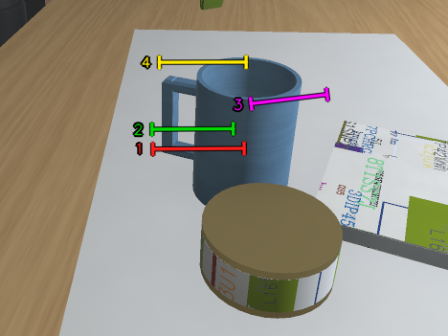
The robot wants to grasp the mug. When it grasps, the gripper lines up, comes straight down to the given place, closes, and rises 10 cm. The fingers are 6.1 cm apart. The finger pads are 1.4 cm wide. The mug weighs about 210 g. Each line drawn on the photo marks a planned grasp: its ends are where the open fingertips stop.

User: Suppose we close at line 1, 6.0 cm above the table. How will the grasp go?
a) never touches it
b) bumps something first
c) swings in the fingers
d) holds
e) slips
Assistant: b
